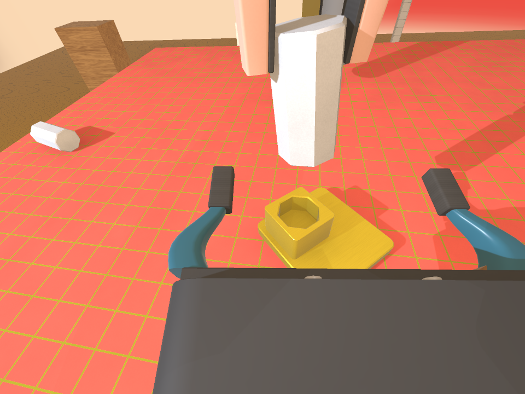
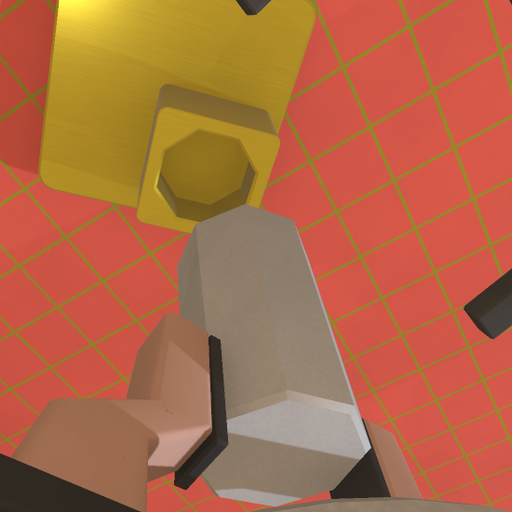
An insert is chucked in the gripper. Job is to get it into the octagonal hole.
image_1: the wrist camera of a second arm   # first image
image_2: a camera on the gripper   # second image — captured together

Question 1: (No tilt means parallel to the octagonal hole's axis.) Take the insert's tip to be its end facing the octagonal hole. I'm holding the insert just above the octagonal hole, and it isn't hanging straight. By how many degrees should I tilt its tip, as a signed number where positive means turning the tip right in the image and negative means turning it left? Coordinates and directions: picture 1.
-6°
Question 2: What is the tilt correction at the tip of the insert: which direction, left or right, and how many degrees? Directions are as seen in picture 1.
Left, 6°
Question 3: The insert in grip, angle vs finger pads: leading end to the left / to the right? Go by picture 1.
right
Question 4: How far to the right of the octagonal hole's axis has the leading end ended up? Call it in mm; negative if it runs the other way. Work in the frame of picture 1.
1
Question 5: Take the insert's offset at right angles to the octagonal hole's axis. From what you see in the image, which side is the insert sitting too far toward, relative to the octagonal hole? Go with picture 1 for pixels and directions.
The right
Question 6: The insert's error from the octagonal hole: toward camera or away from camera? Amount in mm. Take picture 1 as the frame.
Toward camera, 9 mm.
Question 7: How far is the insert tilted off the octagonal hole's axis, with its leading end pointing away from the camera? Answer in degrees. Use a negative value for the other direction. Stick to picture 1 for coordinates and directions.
-1
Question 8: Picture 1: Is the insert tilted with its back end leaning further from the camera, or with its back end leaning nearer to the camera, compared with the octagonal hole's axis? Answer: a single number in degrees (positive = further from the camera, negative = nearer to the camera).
1
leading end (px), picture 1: [307, 151]
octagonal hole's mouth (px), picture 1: [298, 210]
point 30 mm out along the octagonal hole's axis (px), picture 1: [301, 186]
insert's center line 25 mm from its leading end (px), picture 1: [306, 113]
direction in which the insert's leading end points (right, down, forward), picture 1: [0.15, 0.70, 0.69]
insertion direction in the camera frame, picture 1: [0.06, 0.68, 0.73]
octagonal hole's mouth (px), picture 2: [206, 180]
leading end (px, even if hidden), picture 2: [242, 259]
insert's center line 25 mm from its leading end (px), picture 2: [254, 319]
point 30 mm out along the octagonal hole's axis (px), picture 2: [209, 216]
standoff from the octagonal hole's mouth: 69 mm
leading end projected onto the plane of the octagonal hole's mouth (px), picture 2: [226, 165]
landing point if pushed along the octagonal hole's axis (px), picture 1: [299, 219]
